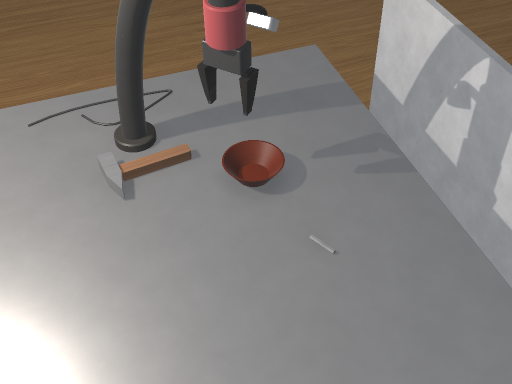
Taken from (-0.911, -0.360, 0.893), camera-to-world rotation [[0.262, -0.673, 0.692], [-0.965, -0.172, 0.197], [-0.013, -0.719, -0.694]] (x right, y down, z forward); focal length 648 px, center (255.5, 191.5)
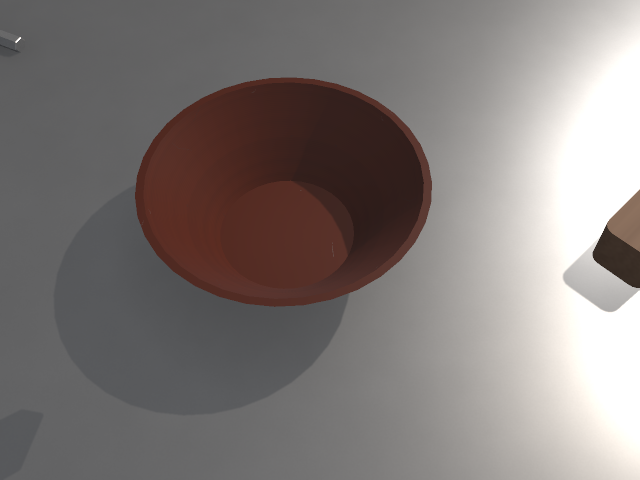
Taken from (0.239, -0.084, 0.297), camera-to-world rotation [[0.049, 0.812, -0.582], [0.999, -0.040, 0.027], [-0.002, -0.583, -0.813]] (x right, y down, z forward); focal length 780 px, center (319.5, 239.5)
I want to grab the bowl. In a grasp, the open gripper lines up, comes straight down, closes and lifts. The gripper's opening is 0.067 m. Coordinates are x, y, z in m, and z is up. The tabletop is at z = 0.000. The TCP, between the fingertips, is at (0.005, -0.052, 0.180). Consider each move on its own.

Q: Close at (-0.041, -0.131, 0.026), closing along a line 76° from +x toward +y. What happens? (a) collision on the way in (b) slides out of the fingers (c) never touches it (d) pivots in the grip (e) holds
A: a

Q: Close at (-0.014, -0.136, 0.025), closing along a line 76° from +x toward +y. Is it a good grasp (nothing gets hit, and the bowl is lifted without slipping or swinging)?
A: No.
